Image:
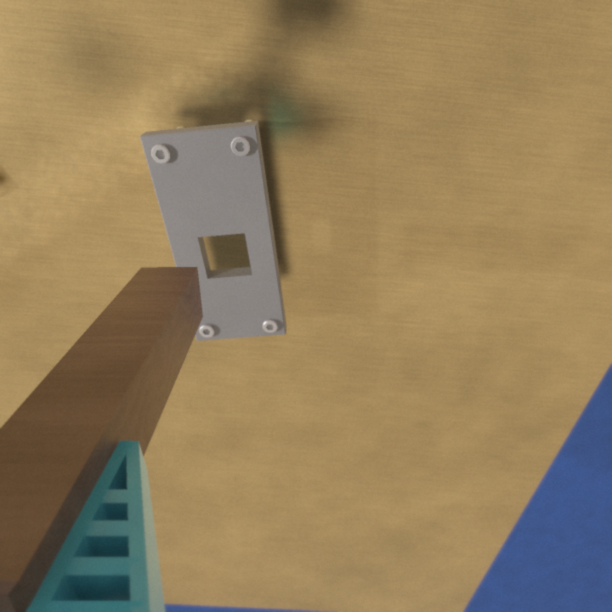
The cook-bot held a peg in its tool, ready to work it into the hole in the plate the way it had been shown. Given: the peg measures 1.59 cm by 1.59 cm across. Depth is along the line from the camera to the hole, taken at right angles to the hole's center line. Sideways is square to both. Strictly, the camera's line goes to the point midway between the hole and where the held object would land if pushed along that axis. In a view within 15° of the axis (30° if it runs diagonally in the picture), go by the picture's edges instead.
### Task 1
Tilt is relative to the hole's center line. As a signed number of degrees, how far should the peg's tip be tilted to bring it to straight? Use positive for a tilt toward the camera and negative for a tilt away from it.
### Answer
+6°
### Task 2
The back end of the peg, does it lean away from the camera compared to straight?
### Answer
No
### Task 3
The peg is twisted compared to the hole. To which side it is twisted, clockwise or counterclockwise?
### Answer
Clockwise
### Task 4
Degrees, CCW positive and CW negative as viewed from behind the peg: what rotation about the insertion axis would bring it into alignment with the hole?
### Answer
5°
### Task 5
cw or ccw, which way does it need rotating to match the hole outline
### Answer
ccw
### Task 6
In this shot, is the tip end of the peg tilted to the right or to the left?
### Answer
It's tilted to the right.
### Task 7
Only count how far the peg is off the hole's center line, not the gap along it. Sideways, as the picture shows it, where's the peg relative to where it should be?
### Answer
Too far left
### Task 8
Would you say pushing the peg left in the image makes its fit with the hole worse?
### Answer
Yes
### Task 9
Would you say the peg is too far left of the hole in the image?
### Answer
Yes
